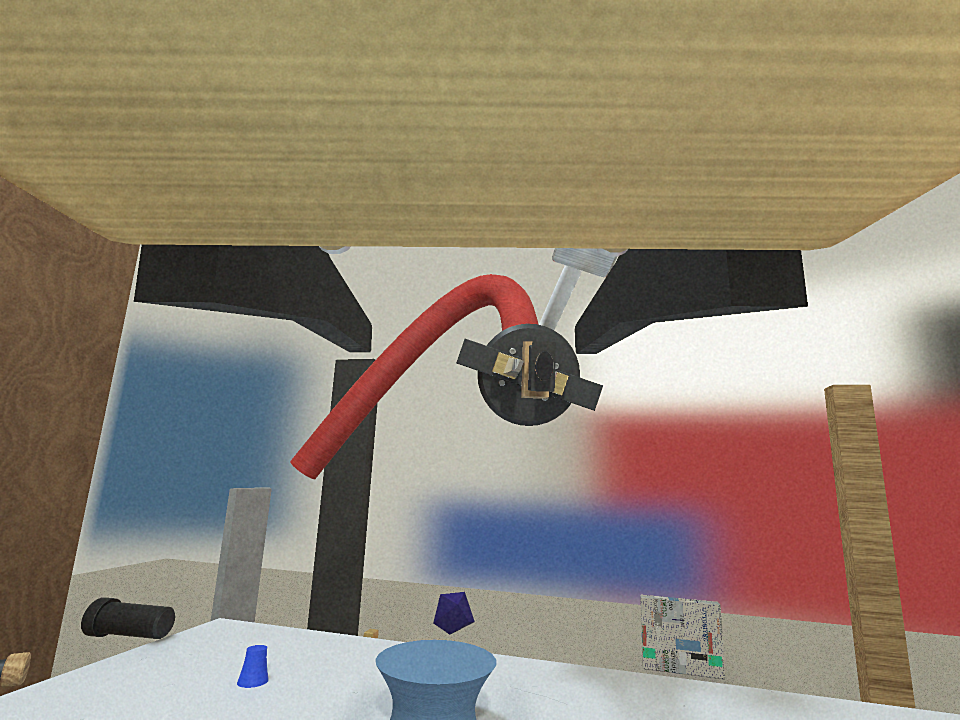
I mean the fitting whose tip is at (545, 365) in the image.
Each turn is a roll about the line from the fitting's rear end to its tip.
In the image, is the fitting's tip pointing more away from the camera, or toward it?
Toward
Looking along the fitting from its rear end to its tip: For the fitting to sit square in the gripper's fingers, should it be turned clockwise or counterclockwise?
Counterclockwise
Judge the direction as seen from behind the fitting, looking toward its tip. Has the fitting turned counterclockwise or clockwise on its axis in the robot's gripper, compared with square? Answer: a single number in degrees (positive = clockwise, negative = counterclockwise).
17
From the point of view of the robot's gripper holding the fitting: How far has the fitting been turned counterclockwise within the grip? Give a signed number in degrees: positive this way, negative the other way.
-17
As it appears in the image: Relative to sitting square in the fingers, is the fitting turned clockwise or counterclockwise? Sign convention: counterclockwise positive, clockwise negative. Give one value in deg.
17
